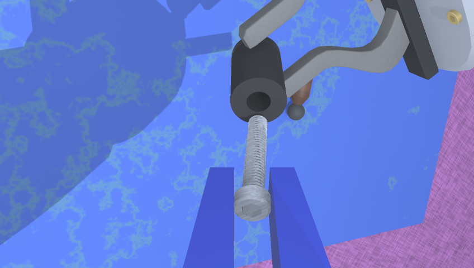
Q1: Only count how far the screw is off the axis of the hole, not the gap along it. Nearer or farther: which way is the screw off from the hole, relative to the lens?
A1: Farther
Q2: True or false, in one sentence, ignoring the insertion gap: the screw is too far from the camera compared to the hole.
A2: True, it is too far from the camera.
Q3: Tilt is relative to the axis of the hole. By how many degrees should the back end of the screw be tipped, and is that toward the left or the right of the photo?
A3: 4°, toward the right.
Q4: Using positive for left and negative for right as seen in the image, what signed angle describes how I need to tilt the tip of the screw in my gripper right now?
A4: 4°
